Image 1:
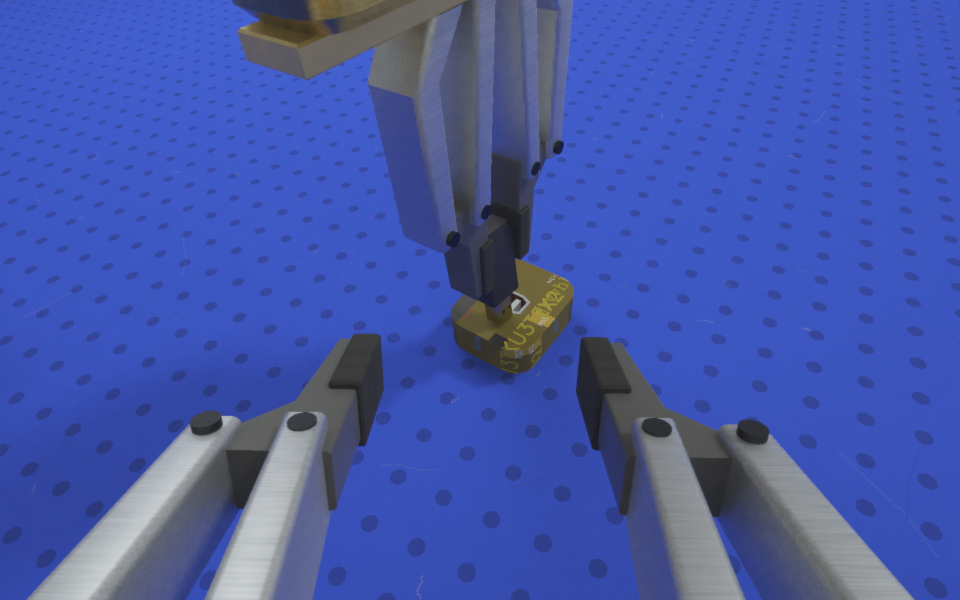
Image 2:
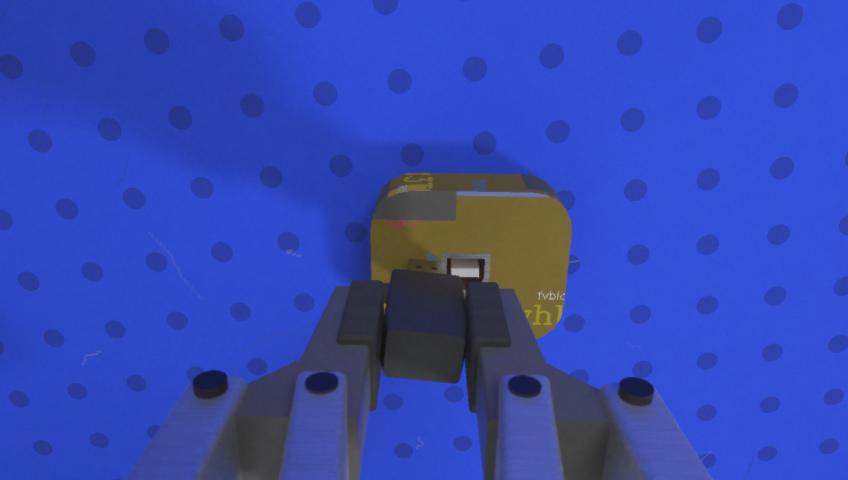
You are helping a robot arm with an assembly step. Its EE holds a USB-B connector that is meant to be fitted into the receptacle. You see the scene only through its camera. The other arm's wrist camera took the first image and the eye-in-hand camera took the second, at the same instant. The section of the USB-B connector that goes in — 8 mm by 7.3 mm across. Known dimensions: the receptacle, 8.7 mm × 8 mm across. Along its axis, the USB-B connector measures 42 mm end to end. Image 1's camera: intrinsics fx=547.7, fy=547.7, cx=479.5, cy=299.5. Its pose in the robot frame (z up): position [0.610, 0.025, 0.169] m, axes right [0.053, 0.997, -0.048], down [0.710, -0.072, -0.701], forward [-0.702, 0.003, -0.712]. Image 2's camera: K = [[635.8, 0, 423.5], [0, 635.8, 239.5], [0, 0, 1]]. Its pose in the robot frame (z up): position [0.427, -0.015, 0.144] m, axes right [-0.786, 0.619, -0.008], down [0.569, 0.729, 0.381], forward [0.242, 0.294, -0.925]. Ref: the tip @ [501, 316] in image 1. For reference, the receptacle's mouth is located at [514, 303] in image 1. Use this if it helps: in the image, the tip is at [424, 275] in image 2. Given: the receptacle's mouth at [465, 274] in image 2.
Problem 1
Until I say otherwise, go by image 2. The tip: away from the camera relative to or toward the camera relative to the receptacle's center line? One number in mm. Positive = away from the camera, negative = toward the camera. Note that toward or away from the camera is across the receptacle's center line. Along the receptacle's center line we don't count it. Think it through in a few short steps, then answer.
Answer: Image 2: tip at [424, 275], receptacle at [465, 274]
Image 1: tip at [501, 316], receptacle at [514, 303]
Let g be the gap along the axis, d the offset away from image 2's camera, and s the offset to the right in image 2
s ≈ -9.4 mm
In image 2 it looks -0.9 mm out along the axis: 0.43 g + 0.9 d + 0.07 s = -0.9
In image 1 it looks -5.2 mm out along the axis: 0.7 g - 0.35 d + 0.62 s = -5.2
Solving: g = 0.6 mm, d = -0.6 mm
Final answer: -0.6

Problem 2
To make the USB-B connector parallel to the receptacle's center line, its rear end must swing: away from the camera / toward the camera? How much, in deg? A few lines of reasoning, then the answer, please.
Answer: If it were straight, the USB-B connector would be seen about 26° from end-on
It's seen about 19° from end-on
Its rear end leans 26 - 19 = 7° toward the camera, so its tip points away from the camera
Final answer: 7 deg away

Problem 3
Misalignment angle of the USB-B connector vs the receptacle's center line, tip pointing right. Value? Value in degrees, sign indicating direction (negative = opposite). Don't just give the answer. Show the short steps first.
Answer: Tip at [424, 275]
30 mm back along its center line: [424, 327]
If it were straight, that would be at [423, 344]
The difference has a component of 1.9 px right
At about 5.41 px/mm, that's 1.9 / 5.41 = 0.4 mm
Its rear end leans asin(0.4 / 30) = 1° that way, so its tip points left
Final answer: -1

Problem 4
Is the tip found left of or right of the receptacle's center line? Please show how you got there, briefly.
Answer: Tip at [424, 275], receptacle at [465, 274]
Gap along the axis ≈ 0.6 mm
Pushed straight in, it lands at [424, 273]
Its miss has a component of 40.7 px left
Scale that way ≈ 4.35 px/mm
Offset = 40.7 / 4.35 = 9.4 mm
Final answer: left

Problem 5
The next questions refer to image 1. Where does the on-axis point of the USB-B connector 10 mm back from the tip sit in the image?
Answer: [497, 297]

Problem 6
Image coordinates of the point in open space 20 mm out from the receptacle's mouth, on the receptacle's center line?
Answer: [514, 265]

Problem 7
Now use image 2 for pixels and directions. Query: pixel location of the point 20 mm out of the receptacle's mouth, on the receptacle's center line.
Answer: [470, 317]

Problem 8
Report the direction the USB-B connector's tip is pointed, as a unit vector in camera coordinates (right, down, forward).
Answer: [0.00, -0.27, 0.96]

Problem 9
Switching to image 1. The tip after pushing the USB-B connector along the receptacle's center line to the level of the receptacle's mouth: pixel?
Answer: [501, 317]
